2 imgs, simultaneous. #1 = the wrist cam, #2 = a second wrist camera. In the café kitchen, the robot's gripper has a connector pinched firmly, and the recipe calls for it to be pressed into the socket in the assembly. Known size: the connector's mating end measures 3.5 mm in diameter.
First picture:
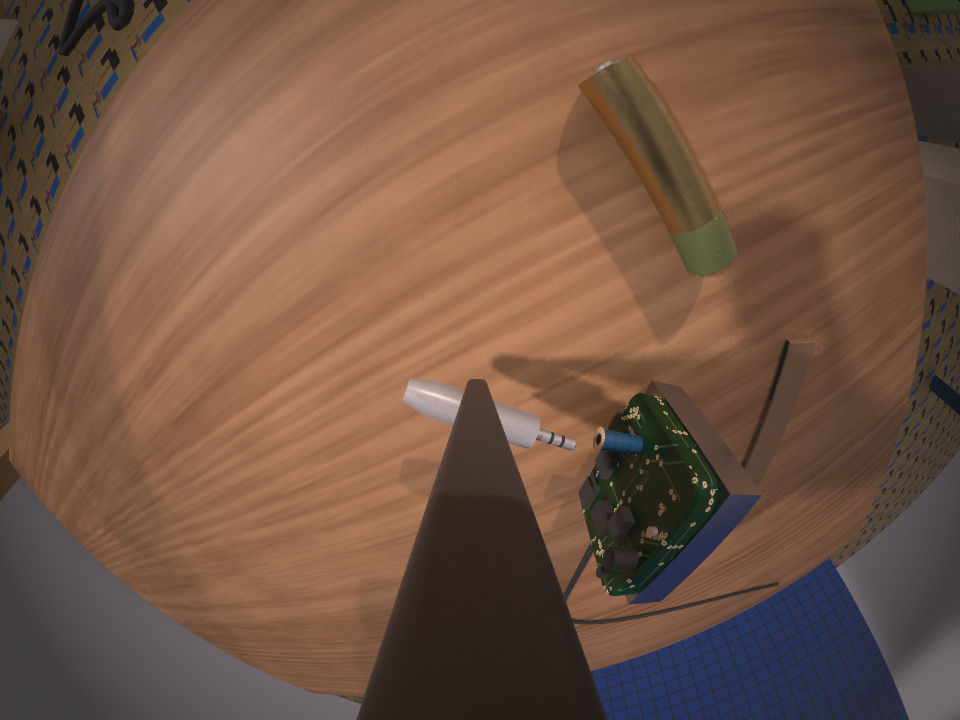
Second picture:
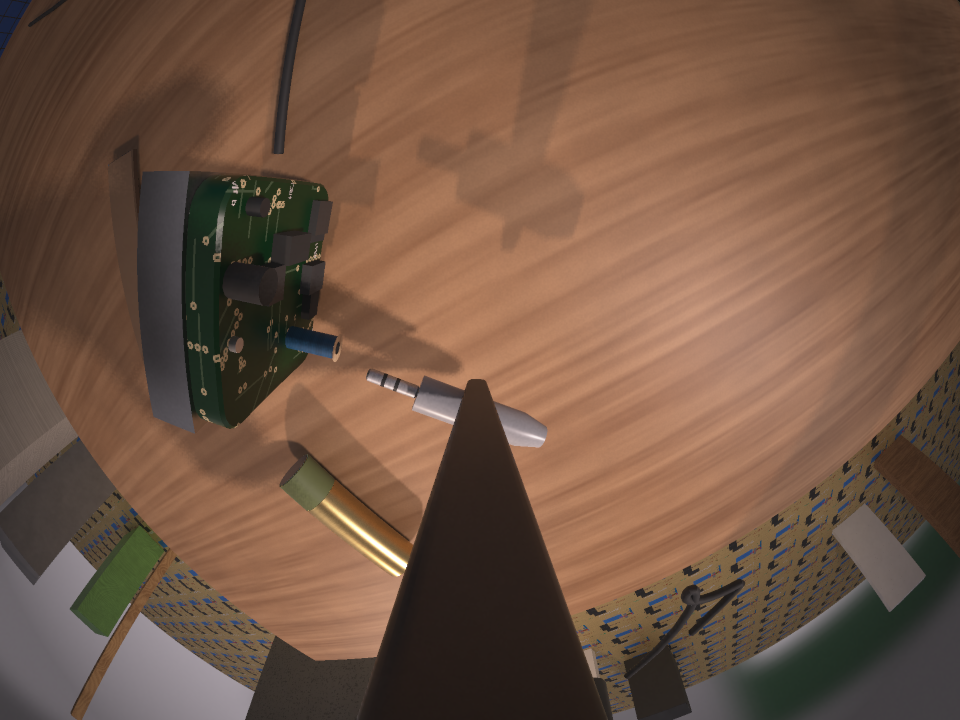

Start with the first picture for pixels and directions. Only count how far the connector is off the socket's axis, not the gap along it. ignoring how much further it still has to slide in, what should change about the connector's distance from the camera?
make it farther
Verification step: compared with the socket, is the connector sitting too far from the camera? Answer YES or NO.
NO
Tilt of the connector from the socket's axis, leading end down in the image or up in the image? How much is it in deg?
7.4 degrees down
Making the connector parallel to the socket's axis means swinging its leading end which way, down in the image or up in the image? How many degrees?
7.4 degrees up
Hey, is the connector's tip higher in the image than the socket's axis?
No
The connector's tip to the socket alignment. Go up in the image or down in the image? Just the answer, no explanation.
Up
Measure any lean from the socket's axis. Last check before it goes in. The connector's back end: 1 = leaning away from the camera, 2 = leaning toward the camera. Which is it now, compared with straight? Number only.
2
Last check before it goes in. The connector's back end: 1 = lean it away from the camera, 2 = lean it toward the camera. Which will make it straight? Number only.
1
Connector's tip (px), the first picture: [574, 445]
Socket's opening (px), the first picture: [598, 439]
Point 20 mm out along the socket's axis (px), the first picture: [540, 429]
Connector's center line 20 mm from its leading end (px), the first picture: [512, 425]
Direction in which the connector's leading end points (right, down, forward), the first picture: [0.92, 0.33, 0.18]
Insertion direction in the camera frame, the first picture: [0.97, 0.20, 0.12]
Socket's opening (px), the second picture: [337, 348]
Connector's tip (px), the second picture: [367, 373]
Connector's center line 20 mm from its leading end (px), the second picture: [439, 400]
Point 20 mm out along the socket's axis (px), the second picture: [406, 363]
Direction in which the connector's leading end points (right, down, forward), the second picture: [-0.92, -0.35, -0.15]
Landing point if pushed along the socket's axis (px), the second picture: [327, 364]
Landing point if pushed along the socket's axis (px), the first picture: [607, 450]
